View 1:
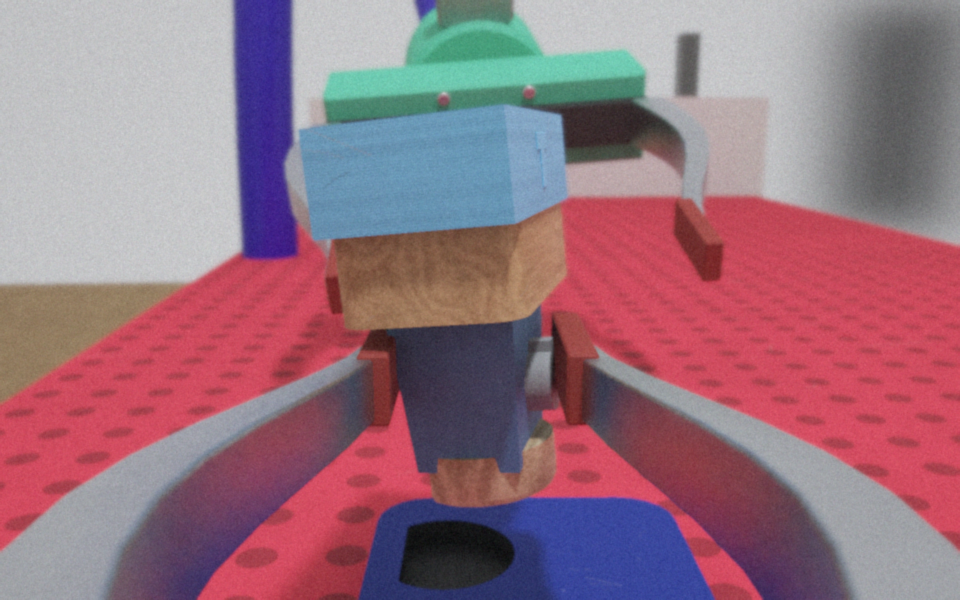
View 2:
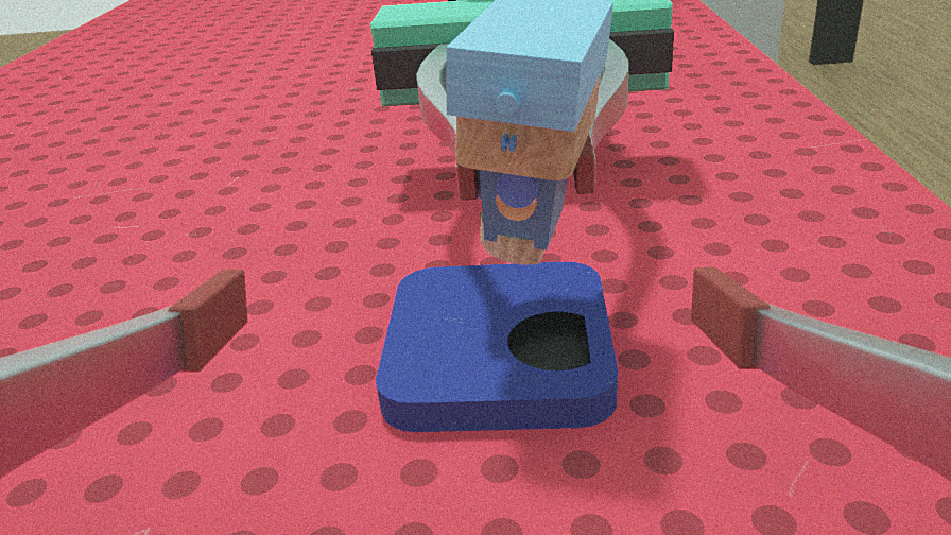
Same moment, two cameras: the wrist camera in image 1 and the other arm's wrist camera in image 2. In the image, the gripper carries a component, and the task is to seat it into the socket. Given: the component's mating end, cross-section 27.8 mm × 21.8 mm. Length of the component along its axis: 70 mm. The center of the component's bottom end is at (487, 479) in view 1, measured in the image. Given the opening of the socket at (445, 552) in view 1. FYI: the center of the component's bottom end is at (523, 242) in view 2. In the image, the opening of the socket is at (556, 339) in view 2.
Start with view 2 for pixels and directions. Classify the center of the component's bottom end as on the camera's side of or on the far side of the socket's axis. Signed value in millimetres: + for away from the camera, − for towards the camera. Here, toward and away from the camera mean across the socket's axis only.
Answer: +17.9
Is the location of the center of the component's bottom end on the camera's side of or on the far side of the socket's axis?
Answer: far side
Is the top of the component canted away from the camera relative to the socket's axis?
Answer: no
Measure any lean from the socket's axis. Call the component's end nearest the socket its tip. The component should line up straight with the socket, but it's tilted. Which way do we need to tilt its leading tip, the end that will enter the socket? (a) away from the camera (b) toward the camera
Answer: b
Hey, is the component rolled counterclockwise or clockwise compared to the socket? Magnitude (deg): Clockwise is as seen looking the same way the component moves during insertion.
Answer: clockwise, 14°
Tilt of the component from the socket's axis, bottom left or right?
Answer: left
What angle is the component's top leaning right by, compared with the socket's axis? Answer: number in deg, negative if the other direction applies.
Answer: +6
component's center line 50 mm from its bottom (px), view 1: (460, 228)
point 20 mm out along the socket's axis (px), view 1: (444, 469)
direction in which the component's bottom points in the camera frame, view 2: [-0.02, 0.84, 0.54]
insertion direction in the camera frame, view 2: [0.08, 0.86, 0.50]
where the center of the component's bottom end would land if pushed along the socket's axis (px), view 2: (526, 308)
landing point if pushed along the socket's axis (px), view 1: (487, 596)
